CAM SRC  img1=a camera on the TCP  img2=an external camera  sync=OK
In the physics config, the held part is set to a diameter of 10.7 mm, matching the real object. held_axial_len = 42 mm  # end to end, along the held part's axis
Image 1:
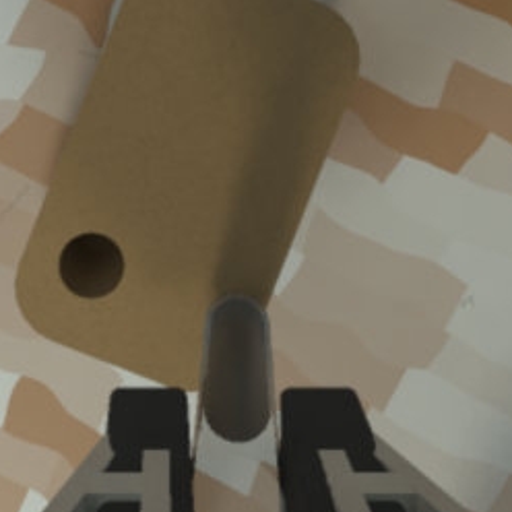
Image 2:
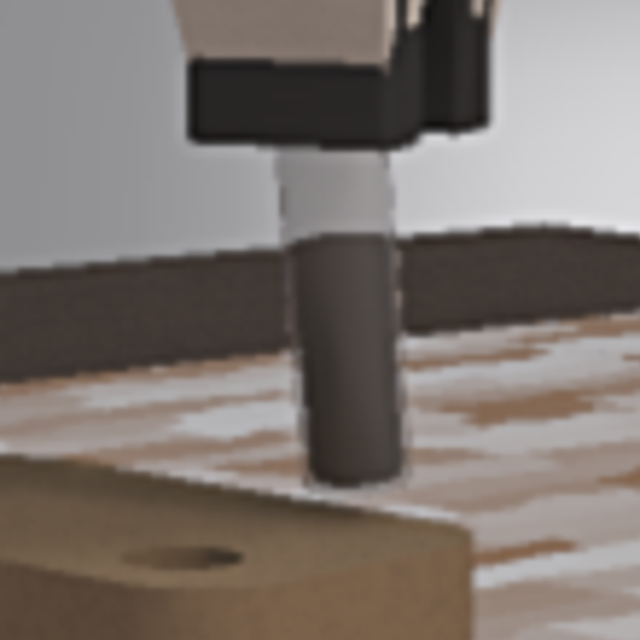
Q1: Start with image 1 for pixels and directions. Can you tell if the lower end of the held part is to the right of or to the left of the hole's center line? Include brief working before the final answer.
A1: Tip at (237,322), hole at (91,265)
Gap along the axis ≈ 3.3 mm
Pushed straight in, it lands at (235,312)
Its miss has a component of 143.5 px right
Scale that way ≈ 5.87 px/mm
Offset = 143.5 / 5.87 = 24.4 mm
So: Right

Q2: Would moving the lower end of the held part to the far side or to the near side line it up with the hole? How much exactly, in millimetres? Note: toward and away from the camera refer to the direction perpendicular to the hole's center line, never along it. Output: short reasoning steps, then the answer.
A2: Image 1: tip at (237,322), hole at (91,265)
Image 2: tip at (357,484), hole at (181,558)
Let g be the gap along the axis, d the offset away from image 1's camera, and s the offset to the right in image 1
s ≈ 24.5 mm
In image 1 it looks 4.0 mm out along the axis: 0.42 g + 0.89 d - 0.19 s = 4.0
In image 2 it looks 7.0 mm out along the axis: 0.98 g - 0.07 d + 0.18 s = 7.0
Solving: g = 3.2 mm, d = 8.2 mm
So: Near side, 8.2 mm

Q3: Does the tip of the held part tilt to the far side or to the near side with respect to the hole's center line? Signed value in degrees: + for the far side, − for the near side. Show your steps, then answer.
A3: Tip at (237,322)
30 mm back along its center line: (236,437)
If it were straight, that would be at (261,449)
The difference has a component of 11.9 px to the near side
At about 7.94 px/mm, that's 11.9 / 7.94 = 1.5 mm
Its rear end leans asin(1.5 / 30) = 3° that way, so its tip points to the far side
So: 3

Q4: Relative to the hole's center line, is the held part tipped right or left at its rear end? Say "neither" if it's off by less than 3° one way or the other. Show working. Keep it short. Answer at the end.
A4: Tip at (237,322)
30 mm back along its center line: (236,437)
If it were straight, that would be at (261,449)
The difference has a component of 25.1 px left
At about 7.94 px/mm, that's 25.1 / 7.94 = 3.2 mm
Its rear end leans asin(3.2 / 30) = 6° that way, so its tip points right
So: Left
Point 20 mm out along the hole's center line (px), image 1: (78,329)
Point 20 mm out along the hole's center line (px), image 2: (182,339)
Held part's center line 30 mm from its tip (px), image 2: (334,177)
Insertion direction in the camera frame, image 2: [-0.02, 0.99, 0.12]
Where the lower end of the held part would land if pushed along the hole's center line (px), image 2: (357,518)

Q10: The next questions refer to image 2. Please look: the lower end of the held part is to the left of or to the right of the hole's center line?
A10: Right

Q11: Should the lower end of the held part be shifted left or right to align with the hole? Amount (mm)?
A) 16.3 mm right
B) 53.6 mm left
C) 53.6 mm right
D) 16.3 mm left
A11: D
